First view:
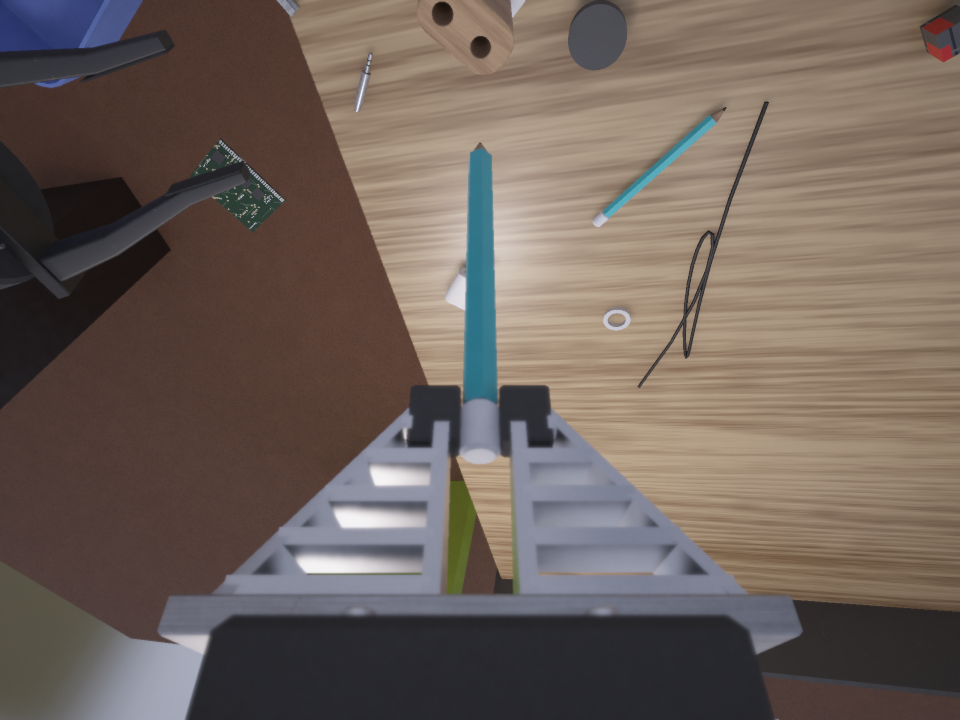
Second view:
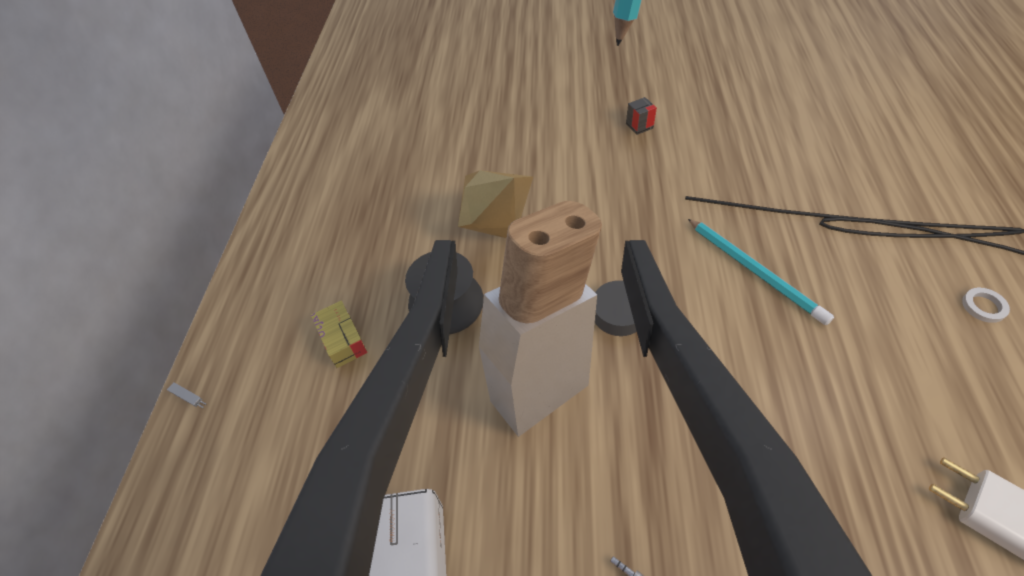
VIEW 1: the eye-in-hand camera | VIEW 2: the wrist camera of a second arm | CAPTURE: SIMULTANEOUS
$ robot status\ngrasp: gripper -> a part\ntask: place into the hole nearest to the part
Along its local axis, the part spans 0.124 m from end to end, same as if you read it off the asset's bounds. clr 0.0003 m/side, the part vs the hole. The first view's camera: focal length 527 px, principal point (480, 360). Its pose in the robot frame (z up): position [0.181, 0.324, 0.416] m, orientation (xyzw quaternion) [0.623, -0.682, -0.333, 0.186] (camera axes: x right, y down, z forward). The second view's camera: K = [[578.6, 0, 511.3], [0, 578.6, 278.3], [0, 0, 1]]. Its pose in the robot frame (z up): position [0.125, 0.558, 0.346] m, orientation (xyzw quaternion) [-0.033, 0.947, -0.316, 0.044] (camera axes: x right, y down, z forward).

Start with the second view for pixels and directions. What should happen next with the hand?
It's lined up and straight, so guide it straight in.
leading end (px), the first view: (480, 143)
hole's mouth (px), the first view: (480, 47)
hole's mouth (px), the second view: (575, 221)
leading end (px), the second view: (617, 45)
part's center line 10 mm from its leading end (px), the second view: (624, 16)
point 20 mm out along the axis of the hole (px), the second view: (583, 186)
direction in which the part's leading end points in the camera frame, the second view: [-0.10, 0.69, 0.71]
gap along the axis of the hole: 0.0821 m
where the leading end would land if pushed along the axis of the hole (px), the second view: (575, 222)
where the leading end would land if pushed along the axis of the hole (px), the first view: (480, 47)
